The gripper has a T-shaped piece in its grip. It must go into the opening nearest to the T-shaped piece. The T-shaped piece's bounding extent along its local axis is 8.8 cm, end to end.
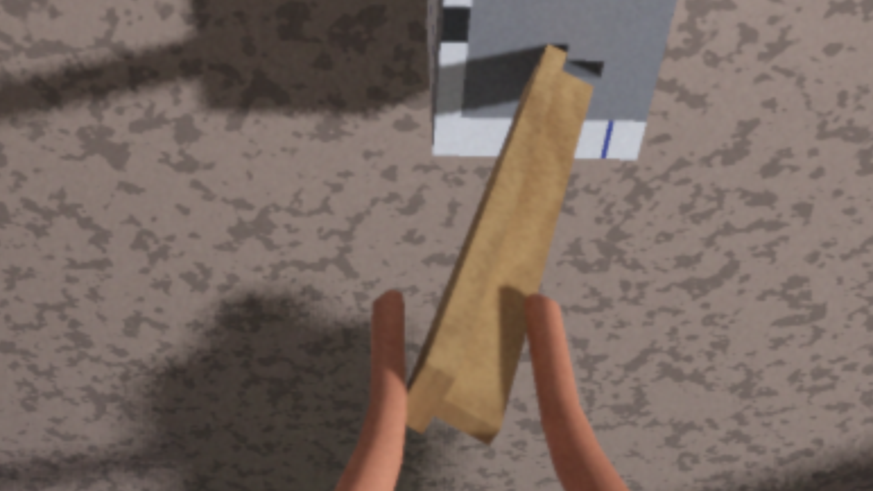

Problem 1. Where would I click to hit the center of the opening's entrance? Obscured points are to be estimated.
(571,68)

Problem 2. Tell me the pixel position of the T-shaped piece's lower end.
(562,79)

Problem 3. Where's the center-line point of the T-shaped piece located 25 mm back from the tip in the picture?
(540,146)

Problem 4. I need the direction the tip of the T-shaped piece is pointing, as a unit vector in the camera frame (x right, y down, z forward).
[0.33, -0.41, 0.85]

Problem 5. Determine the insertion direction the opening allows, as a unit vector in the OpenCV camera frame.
[0.02, -0.60, 0.80]

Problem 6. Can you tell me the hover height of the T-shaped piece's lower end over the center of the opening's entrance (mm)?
3

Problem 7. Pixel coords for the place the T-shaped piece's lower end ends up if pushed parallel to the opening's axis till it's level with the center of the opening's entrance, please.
(561,71)

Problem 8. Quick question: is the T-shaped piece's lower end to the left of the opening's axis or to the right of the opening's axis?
Left

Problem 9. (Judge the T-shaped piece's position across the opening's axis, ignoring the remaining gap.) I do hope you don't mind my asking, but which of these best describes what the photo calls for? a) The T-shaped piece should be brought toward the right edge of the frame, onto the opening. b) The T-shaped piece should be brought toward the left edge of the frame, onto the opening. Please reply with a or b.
a

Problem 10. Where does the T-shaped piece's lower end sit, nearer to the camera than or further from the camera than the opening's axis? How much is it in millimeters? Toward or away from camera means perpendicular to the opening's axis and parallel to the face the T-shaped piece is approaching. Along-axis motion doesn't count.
0 mm

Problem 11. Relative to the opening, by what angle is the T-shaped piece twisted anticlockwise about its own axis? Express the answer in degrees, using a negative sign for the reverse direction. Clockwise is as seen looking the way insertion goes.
-17

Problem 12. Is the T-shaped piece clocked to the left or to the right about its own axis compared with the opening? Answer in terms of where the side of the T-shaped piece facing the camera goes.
Right

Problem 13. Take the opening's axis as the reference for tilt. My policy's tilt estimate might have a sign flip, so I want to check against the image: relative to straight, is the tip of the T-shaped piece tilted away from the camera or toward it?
The tip is tilted away from the camera.

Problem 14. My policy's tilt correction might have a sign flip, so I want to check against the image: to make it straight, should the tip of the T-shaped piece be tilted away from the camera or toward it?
The tip should be tilted toward the camera.

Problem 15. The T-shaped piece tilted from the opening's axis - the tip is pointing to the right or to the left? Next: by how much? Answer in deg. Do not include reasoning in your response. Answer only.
14° right
